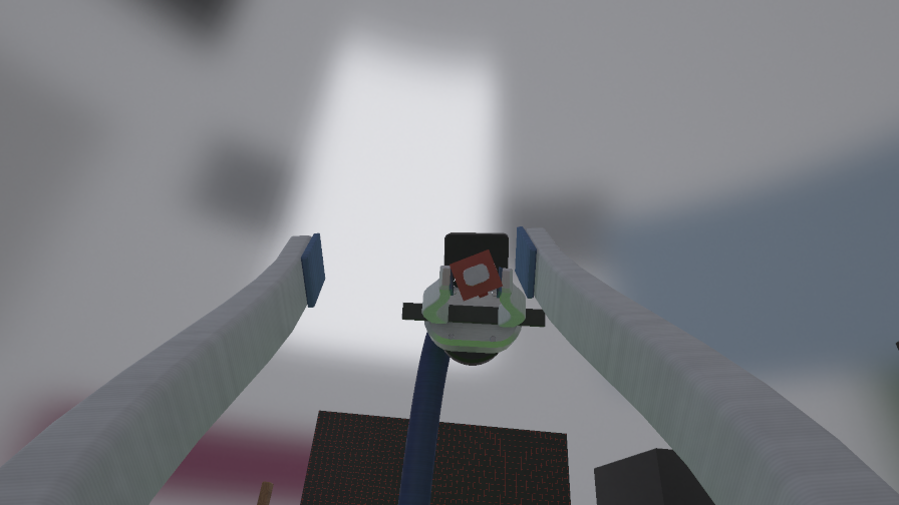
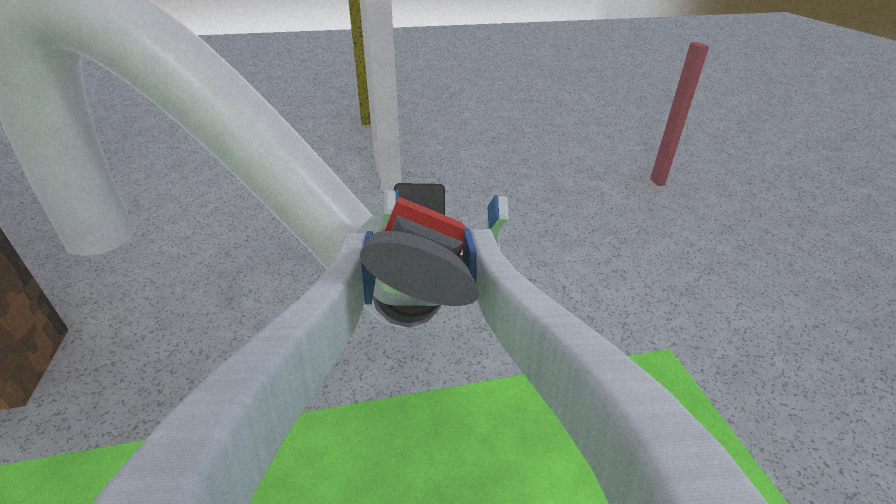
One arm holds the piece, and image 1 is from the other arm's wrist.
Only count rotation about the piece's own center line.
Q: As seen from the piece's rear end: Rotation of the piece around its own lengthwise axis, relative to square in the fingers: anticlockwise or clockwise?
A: Clockwise

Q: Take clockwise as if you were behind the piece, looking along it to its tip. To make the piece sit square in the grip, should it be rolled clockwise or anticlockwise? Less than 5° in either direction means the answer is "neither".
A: Anticlockwise
